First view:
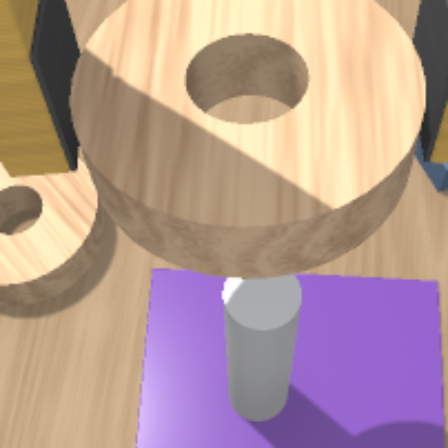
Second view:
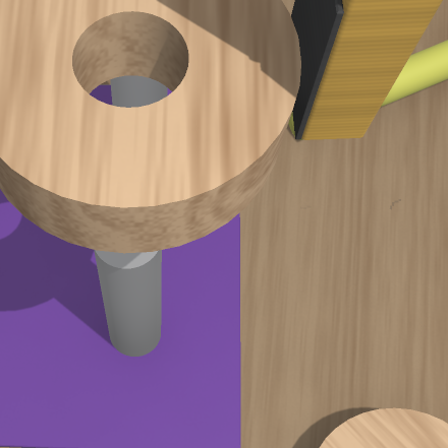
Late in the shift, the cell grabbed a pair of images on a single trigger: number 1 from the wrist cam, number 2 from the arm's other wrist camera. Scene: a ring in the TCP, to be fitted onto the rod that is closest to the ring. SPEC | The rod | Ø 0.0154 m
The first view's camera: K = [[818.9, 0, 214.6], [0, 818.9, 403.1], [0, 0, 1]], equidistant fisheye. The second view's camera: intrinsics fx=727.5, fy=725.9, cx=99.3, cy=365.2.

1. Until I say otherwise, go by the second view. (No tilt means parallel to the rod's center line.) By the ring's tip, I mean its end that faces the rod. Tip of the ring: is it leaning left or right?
Left.

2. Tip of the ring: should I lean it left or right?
Right.

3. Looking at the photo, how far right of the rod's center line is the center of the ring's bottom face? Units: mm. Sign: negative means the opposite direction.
2.3

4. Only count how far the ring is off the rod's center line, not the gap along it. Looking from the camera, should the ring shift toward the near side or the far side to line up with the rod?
Far side

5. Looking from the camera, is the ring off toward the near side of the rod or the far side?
Near side

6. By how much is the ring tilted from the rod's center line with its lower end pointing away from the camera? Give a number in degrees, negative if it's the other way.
1
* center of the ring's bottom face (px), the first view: [250, 137]
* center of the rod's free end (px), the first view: [262, 294]
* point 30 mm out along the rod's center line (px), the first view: [265, 213]
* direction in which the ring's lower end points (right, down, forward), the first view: [0.07, 0.33, 0.94]
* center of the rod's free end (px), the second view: [126, 237]
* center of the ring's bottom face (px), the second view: [130, 118]
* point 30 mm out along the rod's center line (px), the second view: [120, 158]
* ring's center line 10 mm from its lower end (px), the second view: [130, 75]
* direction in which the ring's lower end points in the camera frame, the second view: [0.04, 0.30, 0.95]
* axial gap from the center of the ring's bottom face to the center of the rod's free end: 45.9 mm
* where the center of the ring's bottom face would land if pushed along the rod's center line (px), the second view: [138, 251]
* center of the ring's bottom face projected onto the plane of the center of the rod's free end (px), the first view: [249, 278]
